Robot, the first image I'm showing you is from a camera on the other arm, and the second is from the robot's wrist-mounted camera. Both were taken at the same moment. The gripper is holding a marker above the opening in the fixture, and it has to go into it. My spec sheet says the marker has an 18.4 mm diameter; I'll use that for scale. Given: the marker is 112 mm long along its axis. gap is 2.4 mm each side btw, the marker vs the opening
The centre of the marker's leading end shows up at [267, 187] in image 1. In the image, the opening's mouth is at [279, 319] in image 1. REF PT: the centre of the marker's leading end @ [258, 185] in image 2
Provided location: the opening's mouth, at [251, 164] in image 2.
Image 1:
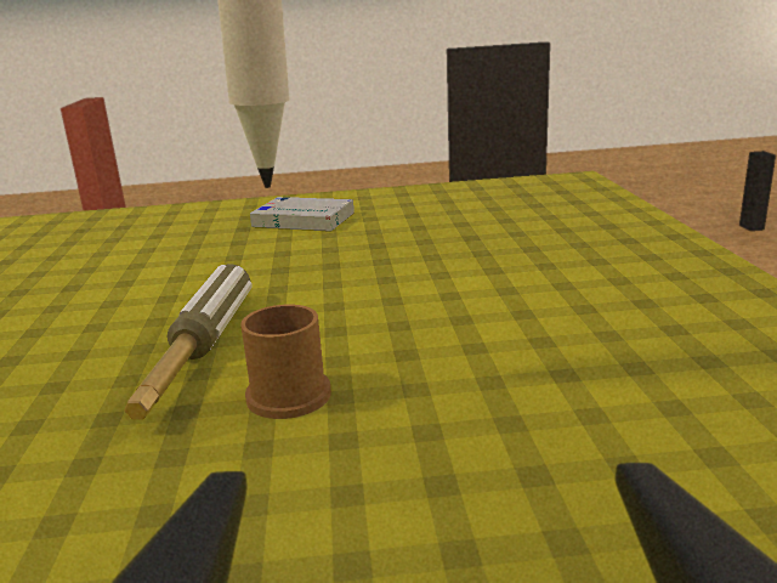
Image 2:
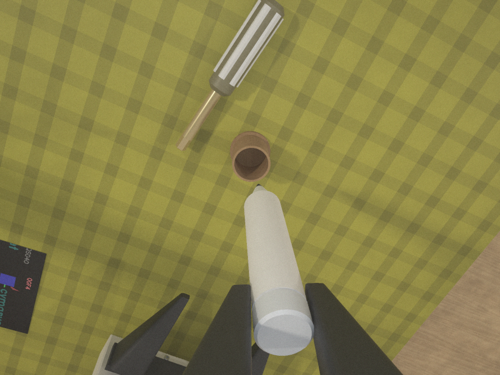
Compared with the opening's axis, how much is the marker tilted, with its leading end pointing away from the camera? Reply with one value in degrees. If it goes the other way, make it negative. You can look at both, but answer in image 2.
-0.7
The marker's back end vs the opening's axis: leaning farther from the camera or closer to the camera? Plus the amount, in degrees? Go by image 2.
0.7° farther
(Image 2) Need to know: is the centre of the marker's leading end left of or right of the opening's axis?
Right
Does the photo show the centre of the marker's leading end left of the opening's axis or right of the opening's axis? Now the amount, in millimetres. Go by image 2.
3.1 mm right
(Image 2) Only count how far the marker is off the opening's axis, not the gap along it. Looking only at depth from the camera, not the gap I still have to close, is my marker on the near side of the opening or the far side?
It's on the near side.
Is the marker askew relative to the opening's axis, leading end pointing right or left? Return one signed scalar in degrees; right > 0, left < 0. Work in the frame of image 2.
-1.2
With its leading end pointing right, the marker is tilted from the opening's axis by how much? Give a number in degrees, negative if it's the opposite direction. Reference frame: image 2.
-1.2
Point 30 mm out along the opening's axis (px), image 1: [269, 235]
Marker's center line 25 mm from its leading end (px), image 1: [260, 107]
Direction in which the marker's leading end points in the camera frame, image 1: [0.03, 0.93, 0.38]
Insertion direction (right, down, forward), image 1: [0.06, 0.92, 0.38]
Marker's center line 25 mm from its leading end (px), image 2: [262, 205]
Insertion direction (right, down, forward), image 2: [-0.03, -0.40, 0.92]
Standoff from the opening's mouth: 44.8 mm
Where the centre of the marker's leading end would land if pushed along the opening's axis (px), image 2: [255, 159]
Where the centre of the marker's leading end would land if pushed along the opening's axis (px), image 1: [282, 314]
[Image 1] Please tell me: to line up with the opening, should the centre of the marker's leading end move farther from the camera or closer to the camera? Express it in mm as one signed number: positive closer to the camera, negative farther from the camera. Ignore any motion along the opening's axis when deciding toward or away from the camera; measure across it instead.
4.4
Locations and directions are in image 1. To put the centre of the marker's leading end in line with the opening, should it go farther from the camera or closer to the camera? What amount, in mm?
4.4 mm closer
